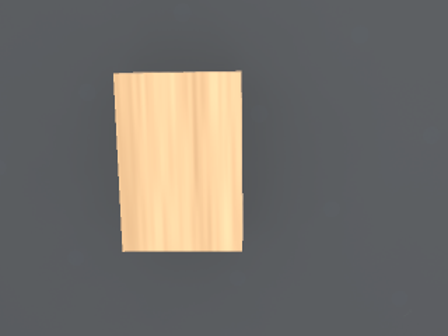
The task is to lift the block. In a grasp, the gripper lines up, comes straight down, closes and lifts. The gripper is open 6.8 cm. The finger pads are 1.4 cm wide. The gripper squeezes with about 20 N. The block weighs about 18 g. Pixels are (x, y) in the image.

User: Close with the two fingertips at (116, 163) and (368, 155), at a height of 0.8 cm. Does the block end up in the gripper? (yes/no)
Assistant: yes
